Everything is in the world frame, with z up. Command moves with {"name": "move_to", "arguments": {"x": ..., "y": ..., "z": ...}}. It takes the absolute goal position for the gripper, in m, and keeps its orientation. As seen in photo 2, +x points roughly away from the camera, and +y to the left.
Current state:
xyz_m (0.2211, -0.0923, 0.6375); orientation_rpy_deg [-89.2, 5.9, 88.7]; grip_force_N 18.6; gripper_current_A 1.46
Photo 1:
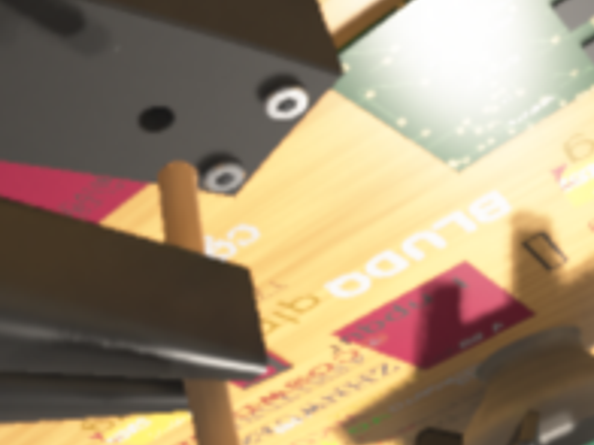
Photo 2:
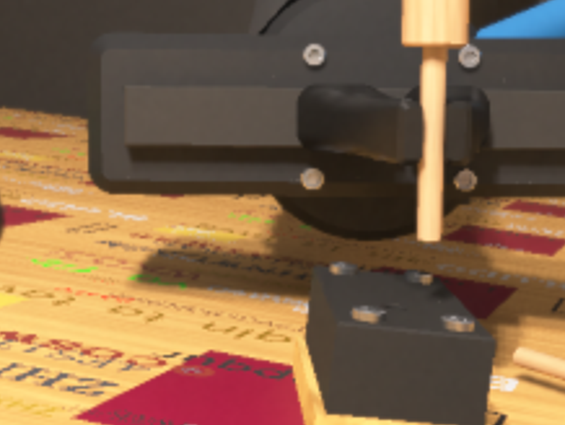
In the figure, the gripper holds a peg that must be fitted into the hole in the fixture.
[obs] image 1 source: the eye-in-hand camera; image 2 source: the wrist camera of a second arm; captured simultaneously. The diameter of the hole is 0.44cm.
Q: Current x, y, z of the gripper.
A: (0.2211, -0.0923, 0.6375)
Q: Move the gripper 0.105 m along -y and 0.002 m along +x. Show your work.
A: Now at (0.2211, -0.0923, 0.6375)
Move by (0.0020, -0.1050, 0.0000)
x: 0.2211 + 0.0020 = 0.2231
y: -0.0923 - 0.1050 = -0.1973
z: 0.6375 + 0.0000 = 0.6375
Final answer: {"name": "move_to", "arguments": {"x": 0.2231, "y": -0.1973, "z": 0.6375}}
